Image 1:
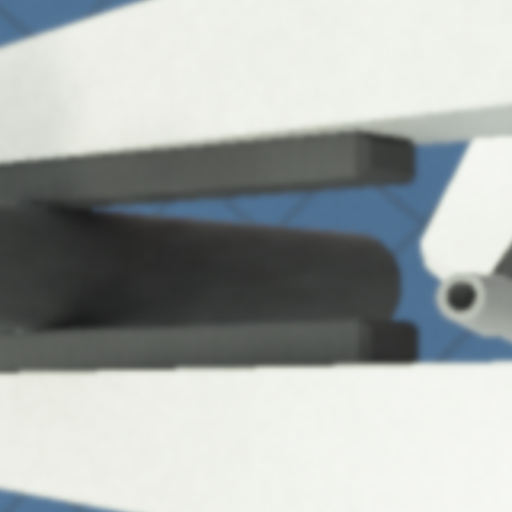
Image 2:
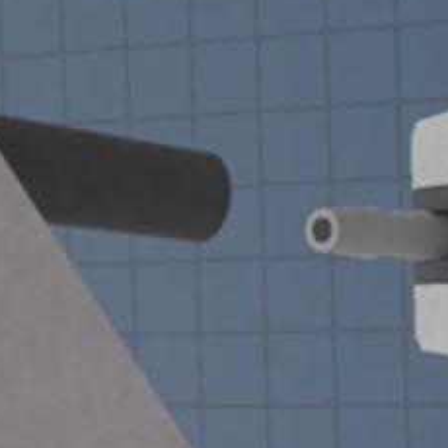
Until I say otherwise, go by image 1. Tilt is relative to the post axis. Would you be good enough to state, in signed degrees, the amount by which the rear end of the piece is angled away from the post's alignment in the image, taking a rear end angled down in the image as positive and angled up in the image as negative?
+6°
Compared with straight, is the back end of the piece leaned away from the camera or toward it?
Away from the camera
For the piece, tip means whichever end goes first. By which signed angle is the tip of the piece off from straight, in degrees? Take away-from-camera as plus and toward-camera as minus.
-8°
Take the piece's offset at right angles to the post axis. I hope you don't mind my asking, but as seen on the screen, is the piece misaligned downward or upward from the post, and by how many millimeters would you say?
Downward, 1 mm
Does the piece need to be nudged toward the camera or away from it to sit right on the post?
Toward it
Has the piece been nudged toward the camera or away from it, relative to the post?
Away from it
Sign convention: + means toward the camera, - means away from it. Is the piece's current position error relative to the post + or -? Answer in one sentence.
The error is -.
